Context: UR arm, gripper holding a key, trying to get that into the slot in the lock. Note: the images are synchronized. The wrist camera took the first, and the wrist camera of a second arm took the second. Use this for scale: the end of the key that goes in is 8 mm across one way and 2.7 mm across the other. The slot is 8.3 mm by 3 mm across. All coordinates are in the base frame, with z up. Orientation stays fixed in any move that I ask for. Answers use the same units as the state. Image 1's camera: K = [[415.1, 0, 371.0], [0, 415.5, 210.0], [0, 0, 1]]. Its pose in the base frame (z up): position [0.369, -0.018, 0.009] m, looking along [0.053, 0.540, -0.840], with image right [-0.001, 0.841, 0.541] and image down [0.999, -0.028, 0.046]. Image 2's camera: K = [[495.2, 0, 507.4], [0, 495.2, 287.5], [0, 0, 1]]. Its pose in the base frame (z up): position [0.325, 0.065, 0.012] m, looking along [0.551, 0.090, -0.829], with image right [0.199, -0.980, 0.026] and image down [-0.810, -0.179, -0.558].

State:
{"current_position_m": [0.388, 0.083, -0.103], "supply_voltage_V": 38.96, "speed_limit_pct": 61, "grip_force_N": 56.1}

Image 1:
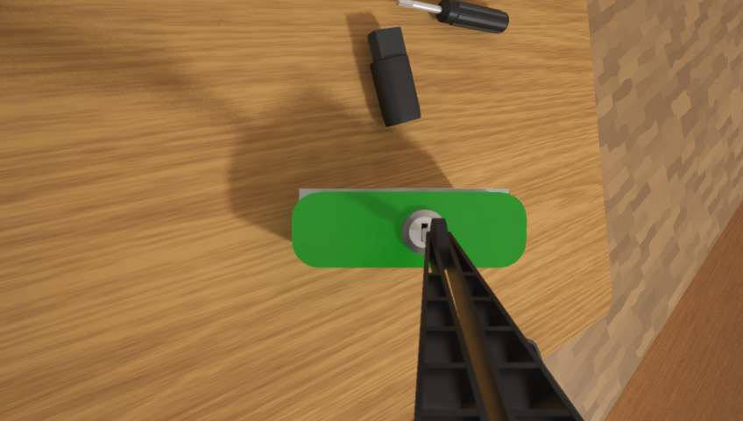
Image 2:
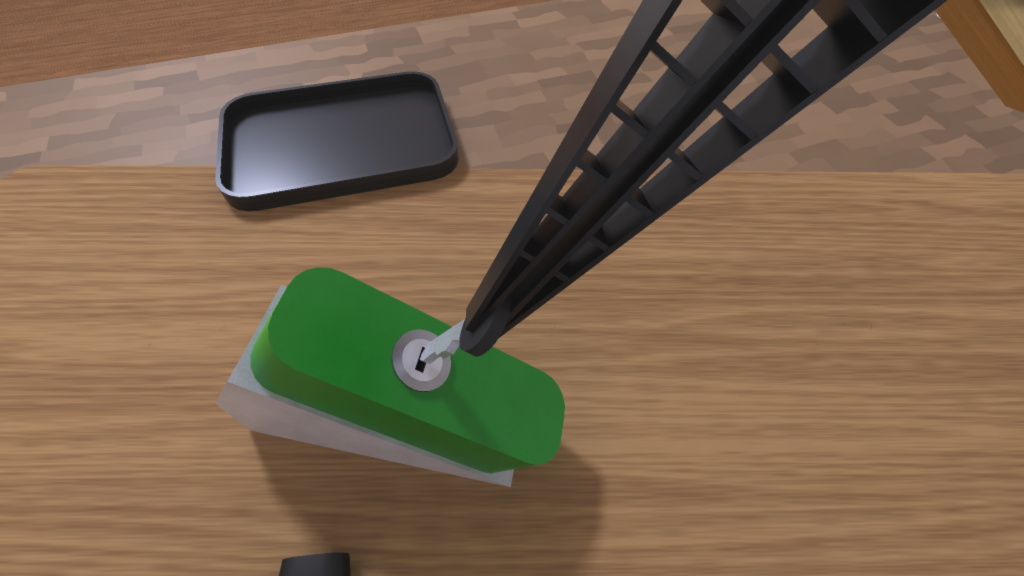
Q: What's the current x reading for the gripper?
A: 0.388 m
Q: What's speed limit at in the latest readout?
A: 61%
